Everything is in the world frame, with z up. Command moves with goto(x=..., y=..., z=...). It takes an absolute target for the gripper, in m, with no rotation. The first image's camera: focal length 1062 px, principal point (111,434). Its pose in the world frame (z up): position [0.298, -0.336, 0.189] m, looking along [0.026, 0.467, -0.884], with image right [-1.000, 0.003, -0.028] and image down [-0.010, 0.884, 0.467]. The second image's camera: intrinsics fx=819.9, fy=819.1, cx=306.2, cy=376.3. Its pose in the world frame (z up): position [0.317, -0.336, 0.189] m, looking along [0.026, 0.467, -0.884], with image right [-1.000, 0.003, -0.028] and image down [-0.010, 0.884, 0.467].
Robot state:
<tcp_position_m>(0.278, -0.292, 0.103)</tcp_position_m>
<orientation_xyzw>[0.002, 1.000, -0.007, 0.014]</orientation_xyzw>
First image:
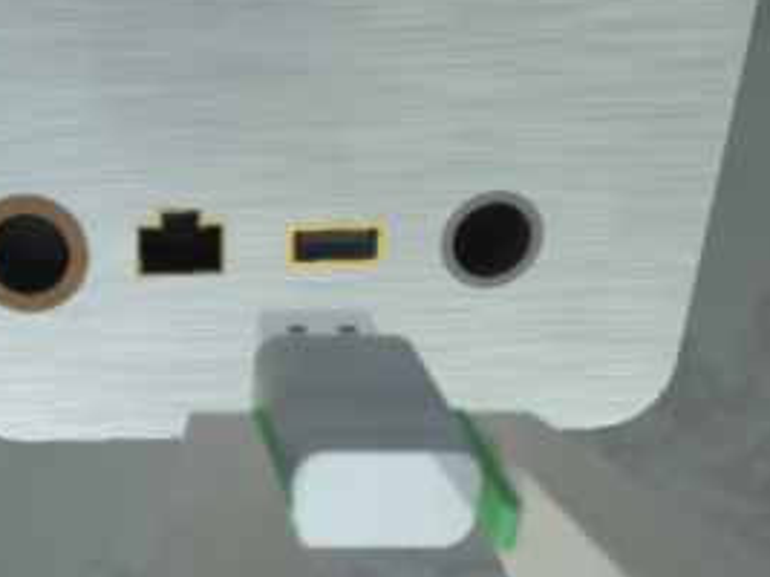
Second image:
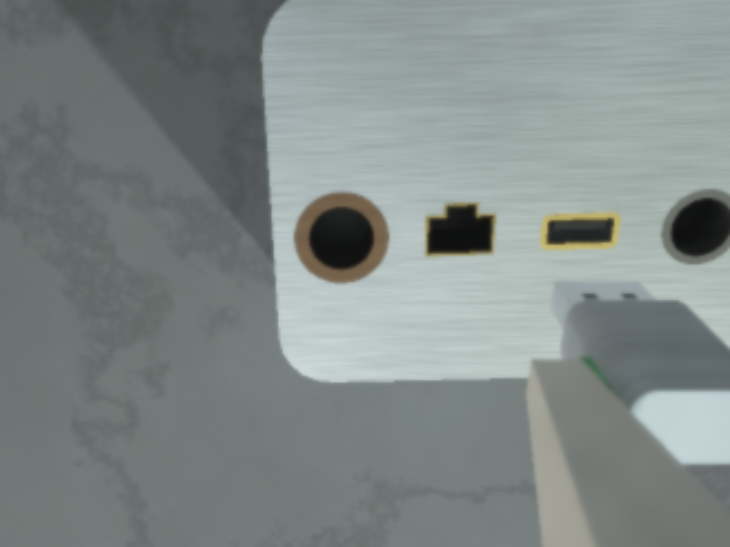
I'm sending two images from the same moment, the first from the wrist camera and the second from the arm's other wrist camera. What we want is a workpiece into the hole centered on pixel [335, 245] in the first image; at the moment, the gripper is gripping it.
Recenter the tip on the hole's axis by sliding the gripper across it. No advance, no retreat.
goto(x=0.269, y=-0.288, z=0.103)

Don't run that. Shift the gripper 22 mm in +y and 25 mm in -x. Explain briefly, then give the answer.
Now at (0.278, -0.292, 0.103)
Move by (-0.025, 0.022, 0.000)
x: 0.278 - 0.025 = 0.253
y: -0.292 + 0.022 = -0.270
z: 0.103 + 0.000 = 0.103
Answer: goto(x=0.253, y=-0.270, z=0.103)
